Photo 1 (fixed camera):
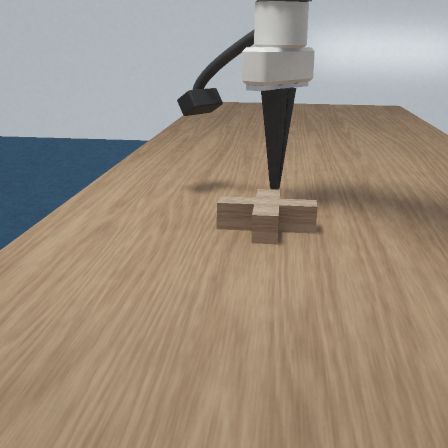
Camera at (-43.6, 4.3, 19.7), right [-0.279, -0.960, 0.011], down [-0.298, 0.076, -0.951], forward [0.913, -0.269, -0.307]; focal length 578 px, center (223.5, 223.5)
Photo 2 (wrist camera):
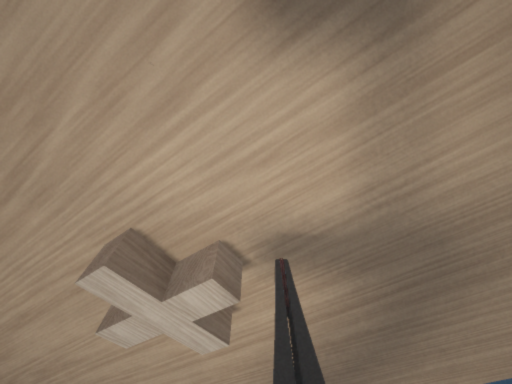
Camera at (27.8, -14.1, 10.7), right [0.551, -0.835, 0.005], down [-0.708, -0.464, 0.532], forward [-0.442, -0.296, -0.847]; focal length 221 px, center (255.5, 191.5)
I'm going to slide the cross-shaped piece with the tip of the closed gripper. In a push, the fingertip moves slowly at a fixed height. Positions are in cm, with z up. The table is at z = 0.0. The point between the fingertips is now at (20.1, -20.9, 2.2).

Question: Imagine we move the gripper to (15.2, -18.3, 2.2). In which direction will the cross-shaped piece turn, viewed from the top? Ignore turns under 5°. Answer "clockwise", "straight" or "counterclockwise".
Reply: straight

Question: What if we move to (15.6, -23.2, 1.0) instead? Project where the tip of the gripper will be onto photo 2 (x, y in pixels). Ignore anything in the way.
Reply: (268, 297)
